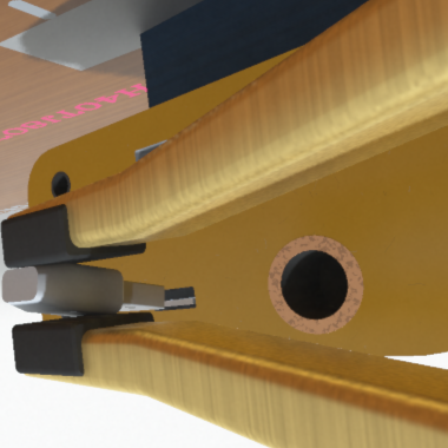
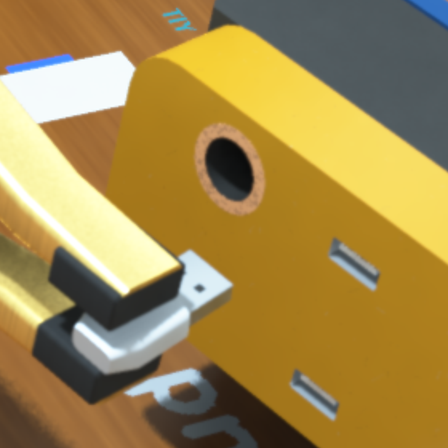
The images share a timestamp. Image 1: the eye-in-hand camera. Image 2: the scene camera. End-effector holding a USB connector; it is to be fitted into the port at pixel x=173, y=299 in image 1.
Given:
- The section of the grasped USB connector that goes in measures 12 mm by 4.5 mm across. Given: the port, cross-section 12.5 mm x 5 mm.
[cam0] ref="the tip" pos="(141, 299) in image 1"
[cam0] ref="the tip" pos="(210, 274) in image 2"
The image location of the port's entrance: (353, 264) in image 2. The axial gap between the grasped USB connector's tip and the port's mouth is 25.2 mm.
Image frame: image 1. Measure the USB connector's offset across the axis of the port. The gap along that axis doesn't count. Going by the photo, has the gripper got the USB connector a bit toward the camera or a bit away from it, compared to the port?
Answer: A bit toward the camera, 14 mm.
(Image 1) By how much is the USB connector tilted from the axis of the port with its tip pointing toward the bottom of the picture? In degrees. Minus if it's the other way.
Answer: 10
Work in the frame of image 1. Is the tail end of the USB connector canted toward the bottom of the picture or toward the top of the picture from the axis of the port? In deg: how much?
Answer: Up, 10°
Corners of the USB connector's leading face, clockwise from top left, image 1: (120, 289), (165, 285), (165, 308), (119, 311)
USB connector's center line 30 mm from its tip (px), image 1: (21, 285)
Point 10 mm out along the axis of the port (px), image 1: (143, 303)
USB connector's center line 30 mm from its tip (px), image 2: (93, 349)
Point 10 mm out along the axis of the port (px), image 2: (318, 282)
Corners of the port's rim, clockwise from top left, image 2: (333, 236), (380, 271), (374, 291), (327, 256)
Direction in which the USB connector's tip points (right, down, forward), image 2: [0.78, -0.50, 0.38]
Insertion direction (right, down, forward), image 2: [0.77, -0.39, 0.51]
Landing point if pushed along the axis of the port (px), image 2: (301, 229)
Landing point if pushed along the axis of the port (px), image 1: (222, 289)
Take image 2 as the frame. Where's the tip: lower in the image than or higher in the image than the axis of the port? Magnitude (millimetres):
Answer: Higher, 11 mm
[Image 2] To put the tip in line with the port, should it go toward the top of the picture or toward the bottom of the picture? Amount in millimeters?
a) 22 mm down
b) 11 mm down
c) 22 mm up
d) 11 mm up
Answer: b
